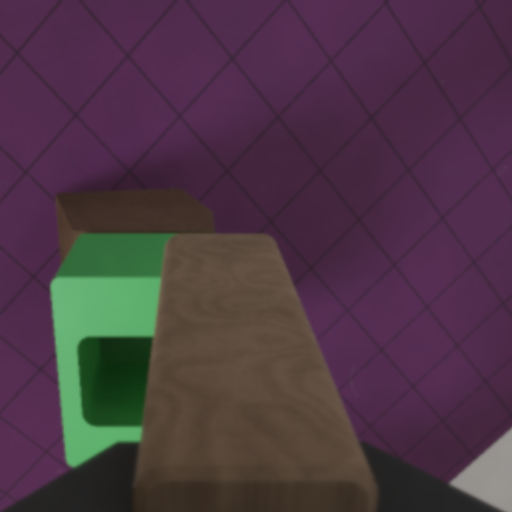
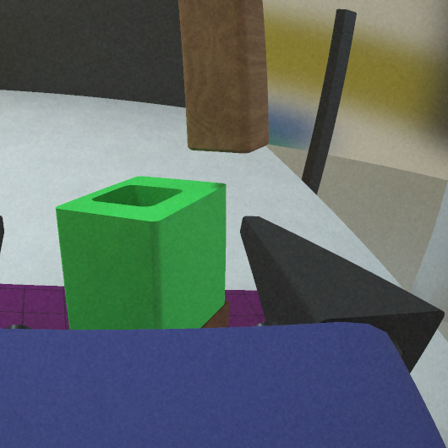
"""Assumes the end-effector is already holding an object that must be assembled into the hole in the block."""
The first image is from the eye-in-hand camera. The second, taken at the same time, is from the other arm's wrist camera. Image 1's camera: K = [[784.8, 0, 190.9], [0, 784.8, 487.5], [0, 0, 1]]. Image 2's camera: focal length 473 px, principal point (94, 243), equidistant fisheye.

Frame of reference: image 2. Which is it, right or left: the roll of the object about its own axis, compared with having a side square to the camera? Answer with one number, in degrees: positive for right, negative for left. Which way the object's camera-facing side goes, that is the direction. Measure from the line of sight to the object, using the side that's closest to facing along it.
-22.5
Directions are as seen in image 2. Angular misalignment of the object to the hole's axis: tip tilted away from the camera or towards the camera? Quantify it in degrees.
0.0°
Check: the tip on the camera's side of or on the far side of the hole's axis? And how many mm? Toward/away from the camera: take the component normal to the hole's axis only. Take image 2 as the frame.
15 mm to the far side
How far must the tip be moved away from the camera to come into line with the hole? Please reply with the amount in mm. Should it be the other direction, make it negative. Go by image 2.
-15
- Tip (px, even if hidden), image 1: (220, 289)
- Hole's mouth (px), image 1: (128, 382)
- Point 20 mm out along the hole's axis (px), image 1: (122, 412)
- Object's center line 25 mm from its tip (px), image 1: (223, 321)
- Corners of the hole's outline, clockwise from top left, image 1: (76, 335), (176, 335), (177, 426), (82, 426)
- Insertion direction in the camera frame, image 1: [0.00, -0.50, 0.87]
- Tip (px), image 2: (229, 147)
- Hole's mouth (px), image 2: (137, 194)
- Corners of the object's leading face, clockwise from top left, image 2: (188, 150), (213, 141), (267, 144), (247, 153)
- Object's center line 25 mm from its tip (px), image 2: (226, 83)
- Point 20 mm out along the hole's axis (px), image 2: (134, 141)
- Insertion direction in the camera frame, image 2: [0.08, 0.94, 0.33]
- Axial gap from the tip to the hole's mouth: 14 mm
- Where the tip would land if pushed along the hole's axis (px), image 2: (229, 183)
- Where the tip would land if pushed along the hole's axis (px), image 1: (218, 273)
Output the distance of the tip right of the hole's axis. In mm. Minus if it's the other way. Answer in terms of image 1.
+22
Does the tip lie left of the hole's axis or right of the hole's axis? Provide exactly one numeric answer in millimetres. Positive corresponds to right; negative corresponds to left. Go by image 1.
+22
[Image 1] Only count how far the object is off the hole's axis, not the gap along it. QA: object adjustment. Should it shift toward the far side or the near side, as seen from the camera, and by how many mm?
Far side, 32 mm
